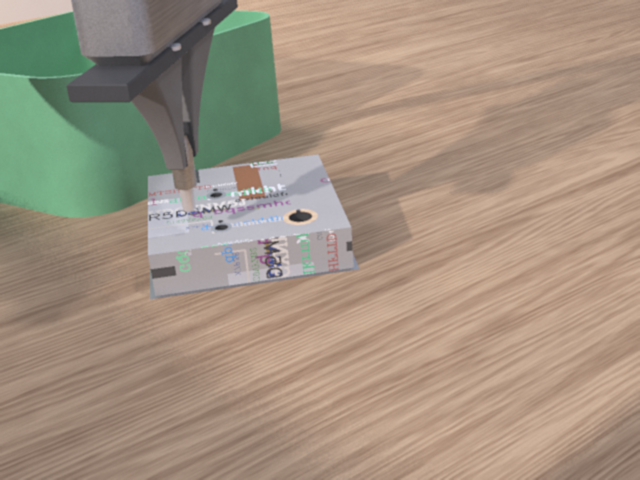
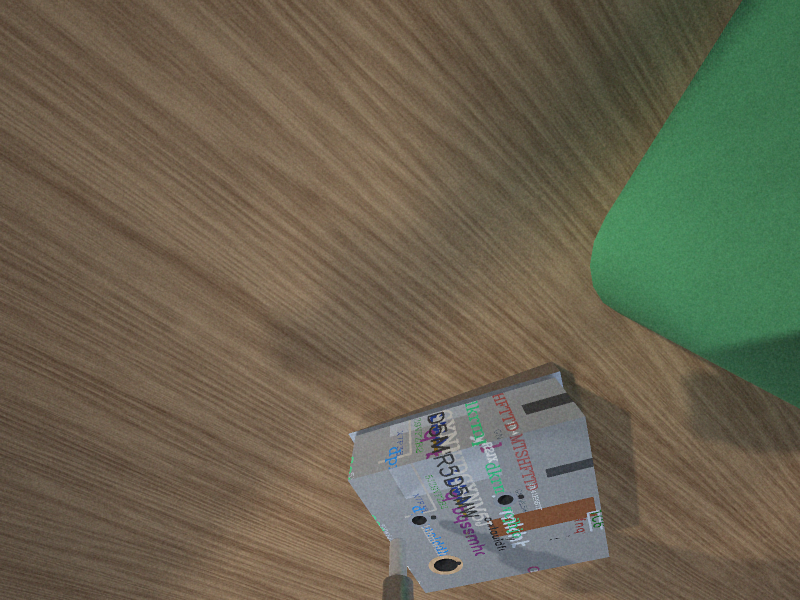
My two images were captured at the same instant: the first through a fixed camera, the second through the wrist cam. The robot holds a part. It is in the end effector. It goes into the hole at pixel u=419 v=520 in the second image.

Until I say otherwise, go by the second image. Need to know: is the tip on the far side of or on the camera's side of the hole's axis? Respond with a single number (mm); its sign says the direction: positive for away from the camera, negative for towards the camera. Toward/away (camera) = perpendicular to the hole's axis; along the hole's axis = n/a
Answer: -10.0
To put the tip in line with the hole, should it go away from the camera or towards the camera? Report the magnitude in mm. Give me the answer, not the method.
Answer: Away, 10.0 mm
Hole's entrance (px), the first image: (221, 227)
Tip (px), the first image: (189, 210)
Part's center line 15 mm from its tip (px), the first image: (184, 176)
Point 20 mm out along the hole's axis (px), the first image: (215, 184)
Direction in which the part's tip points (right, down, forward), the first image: [0.07, 0.88, 0.47]
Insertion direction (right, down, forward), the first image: [0.07, 0.88, 0.47]
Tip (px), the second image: (398, 540)
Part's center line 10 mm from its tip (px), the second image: (398, 578)
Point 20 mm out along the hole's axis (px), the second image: (423, 587)
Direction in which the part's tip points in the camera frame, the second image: [0.00, -0.41, 0.91]
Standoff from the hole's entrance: 11.8 mm
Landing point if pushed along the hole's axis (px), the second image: (398, 504)
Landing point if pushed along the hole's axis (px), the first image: (193, 235)
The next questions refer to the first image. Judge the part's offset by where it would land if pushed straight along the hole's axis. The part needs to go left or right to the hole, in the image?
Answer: Right
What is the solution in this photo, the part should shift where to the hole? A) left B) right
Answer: B
